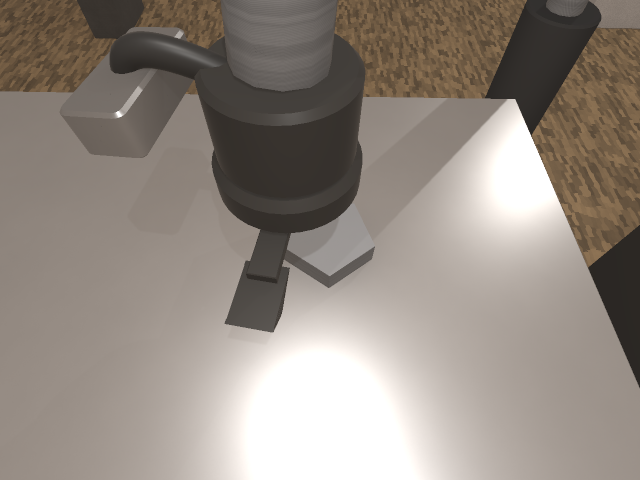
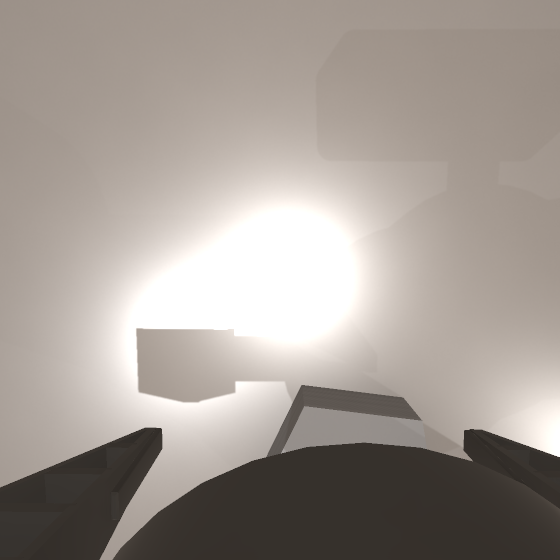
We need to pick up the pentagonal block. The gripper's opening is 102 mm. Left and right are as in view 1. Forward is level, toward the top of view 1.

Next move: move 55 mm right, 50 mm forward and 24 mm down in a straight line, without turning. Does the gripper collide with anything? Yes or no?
Yes
